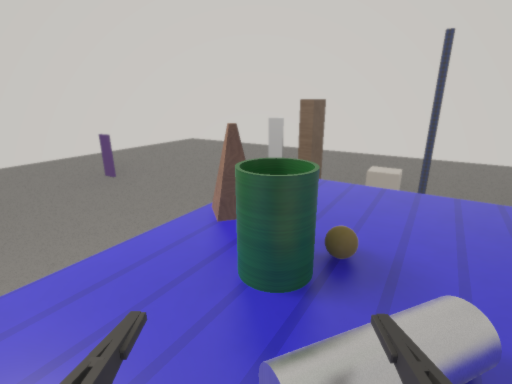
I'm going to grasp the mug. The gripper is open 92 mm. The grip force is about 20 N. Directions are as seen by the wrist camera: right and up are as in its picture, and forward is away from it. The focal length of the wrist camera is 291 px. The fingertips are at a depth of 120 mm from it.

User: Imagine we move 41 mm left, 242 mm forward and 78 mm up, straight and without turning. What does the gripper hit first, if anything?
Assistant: The mug

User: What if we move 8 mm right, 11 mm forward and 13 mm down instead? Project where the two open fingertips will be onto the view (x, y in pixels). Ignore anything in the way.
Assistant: (174, 334) and (380, 336)

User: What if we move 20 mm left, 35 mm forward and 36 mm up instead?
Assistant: (134, 221) and (306, 221)
